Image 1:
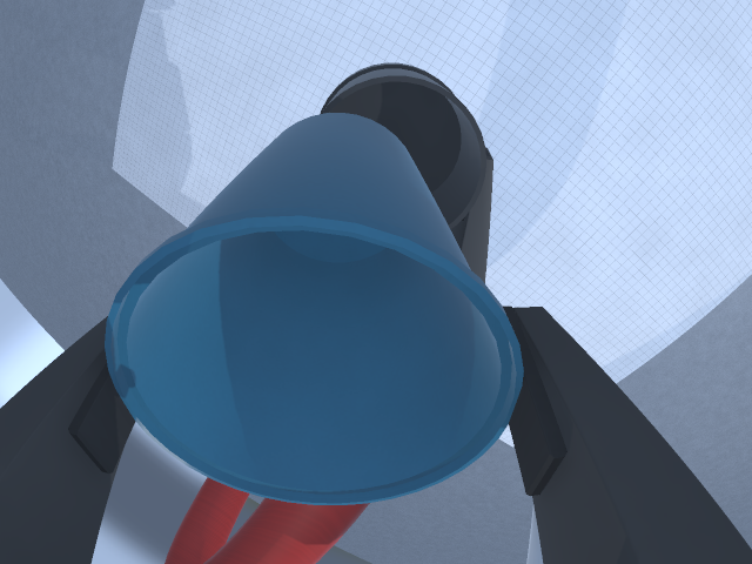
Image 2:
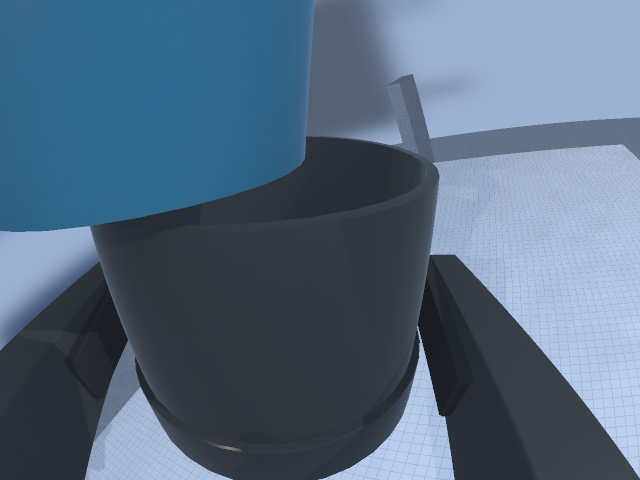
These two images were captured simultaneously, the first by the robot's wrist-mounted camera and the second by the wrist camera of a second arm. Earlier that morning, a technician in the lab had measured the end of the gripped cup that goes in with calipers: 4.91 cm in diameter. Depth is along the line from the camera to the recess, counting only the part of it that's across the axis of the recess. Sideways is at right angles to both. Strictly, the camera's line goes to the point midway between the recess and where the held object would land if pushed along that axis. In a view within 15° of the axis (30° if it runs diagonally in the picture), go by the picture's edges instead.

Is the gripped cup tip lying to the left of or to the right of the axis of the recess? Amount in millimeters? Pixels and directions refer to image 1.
16.9 mm left
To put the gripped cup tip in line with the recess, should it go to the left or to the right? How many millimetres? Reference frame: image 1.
16.9 mm right
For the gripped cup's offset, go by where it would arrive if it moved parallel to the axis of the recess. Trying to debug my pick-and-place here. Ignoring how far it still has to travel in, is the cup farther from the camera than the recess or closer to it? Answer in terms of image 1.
Farther
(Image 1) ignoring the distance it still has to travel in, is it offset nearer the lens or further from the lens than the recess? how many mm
further from the lens, 8.8 mm
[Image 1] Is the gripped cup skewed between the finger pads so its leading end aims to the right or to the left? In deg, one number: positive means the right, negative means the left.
-2.0
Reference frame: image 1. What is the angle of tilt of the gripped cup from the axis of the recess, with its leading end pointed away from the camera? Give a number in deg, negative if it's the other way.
0.2
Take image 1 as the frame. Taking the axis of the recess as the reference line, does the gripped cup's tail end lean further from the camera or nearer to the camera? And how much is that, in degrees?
0.2 degrees nearer
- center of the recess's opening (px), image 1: (396, 167)
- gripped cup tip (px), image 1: (337, 193)
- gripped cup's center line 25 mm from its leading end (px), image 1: (331, 230)
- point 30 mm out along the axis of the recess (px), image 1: (401, 206)
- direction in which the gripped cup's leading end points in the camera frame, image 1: [-0.03, -0.55, 0.83]
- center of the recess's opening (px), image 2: (260, 160)
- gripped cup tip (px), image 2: (135, 161)
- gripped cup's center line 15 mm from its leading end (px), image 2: (128, 57)
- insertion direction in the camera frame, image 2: [0.01, 0.90, 0.43]
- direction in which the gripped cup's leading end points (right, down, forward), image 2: [-0.03, 0.90, 0.43]
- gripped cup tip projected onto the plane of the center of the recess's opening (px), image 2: (138, 181)
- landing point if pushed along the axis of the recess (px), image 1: (337, 190)
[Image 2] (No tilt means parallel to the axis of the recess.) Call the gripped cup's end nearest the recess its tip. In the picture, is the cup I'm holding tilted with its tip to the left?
Yes
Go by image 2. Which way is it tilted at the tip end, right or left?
left
